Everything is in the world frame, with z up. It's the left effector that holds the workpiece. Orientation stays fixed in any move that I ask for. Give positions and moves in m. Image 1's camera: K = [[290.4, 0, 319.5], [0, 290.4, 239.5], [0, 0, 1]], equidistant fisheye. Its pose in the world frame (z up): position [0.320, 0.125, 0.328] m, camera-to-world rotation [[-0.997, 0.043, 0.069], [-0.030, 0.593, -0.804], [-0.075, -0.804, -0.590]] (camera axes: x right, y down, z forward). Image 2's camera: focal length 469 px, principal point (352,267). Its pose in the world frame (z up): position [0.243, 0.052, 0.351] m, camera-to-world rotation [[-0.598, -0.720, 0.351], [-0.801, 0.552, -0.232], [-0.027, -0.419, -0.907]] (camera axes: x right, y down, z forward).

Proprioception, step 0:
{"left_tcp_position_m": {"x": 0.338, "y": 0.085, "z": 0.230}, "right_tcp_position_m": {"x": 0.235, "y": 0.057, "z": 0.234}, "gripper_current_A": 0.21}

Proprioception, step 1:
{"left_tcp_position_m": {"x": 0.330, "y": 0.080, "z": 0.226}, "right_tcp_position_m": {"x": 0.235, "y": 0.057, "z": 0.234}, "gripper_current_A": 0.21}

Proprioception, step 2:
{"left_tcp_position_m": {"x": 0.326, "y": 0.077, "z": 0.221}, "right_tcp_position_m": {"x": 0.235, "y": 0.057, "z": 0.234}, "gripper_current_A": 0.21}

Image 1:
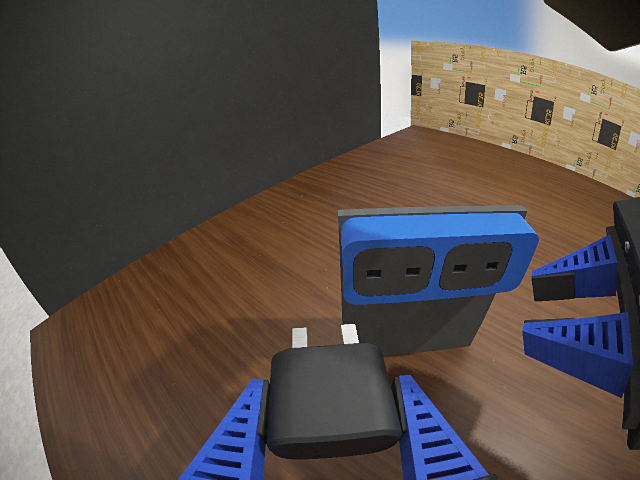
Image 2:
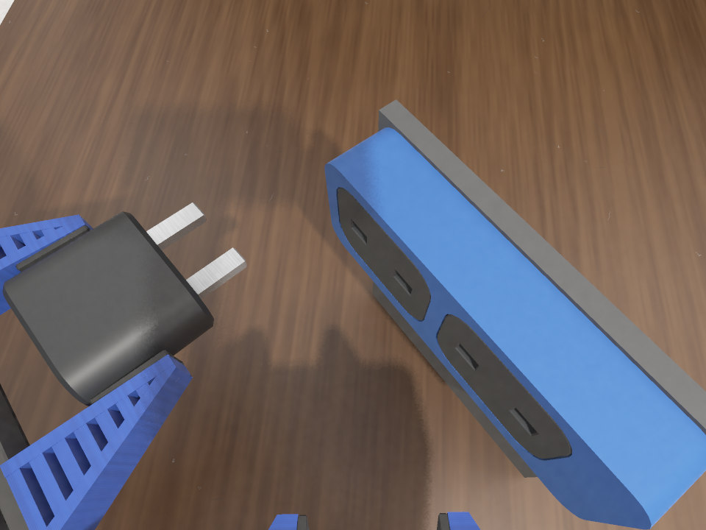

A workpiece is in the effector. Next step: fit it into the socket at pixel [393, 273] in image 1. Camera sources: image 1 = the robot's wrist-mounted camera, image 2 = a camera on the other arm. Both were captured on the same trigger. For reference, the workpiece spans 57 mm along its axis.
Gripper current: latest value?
0.21 A
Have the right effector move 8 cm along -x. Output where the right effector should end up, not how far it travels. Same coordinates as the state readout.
{"x": 0.155, "y": 0.057, "z": 0.234}
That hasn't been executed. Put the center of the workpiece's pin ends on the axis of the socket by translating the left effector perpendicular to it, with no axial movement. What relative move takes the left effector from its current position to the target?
{"x": -0.038, "y": 0.000, "z": -0.001}
